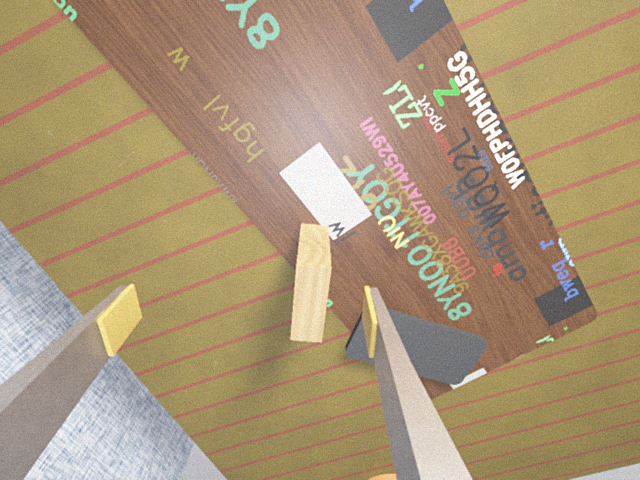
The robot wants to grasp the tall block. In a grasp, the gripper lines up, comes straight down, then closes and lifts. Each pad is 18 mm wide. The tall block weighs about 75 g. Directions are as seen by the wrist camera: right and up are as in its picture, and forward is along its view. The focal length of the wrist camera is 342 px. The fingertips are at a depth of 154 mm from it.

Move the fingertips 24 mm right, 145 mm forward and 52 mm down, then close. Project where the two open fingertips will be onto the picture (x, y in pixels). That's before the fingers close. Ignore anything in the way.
[254, 330] and [369, 331]

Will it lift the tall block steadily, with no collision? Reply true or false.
false

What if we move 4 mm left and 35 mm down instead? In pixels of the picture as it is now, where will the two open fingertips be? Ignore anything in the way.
[129, 379] and [354, 380]

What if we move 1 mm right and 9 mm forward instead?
[151, 297] and [363, 298]

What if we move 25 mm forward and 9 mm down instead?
[164, 308] and [357, 309]
